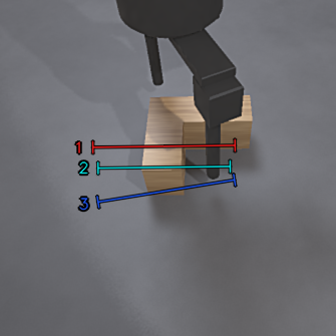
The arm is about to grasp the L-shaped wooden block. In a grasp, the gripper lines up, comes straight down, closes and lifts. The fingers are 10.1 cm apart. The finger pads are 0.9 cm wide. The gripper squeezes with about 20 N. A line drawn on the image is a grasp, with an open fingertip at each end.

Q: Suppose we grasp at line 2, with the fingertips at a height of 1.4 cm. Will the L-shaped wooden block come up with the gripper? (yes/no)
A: yes
